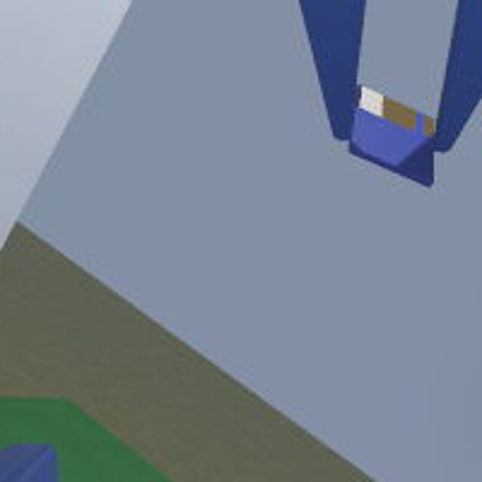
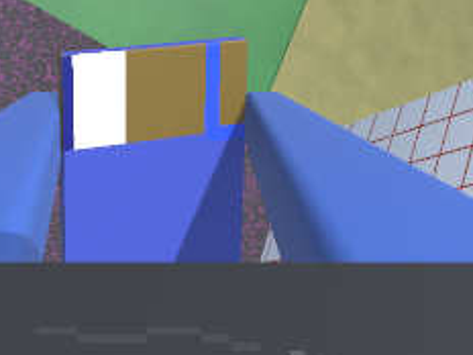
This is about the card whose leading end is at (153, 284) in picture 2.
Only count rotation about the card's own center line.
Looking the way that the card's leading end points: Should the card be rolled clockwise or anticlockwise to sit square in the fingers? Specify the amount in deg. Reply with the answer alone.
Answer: 19.4 degrees clockwise

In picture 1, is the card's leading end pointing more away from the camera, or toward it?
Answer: Toward

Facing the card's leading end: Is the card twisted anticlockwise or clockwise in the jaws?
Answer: Clockwise

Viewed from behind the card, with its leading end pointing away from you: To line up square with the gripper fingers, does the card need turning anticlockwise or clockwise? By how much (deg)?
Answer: 19.4 degrees clockwise
